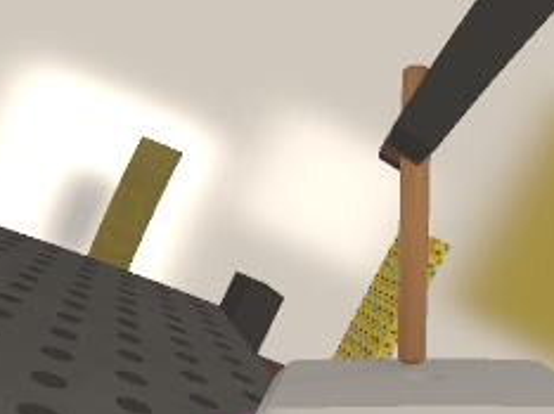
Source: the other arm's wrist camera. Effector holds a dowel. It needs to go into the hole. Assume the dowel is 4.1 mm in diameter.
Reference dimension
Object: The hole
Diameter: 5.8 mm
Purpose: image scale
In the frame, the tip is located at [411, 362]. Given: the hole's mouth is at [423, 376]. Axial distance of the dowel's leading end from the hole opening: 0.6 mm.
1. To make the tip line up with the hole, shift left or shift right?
Right
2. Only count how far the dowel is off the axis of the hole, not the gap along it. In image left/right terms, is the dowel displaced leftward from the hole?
Yes
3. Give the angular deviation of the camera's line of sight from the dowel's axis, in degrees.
79°
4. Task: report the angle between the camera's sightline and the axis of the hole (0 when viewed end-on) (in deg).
78°
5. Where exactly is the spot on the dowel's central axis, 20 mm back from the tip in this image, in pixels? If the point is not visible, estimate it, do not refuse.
[414, 224]
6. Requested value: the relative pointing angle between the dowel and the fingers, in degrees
32°
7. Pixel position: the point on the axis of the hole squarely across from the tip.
[423, 371]
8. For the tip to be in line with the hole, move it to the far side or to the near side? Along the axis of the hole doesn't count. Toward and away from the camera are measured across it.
Near side
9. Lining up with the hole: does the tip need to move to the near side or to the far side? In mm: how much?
Near side, 6.6 mm
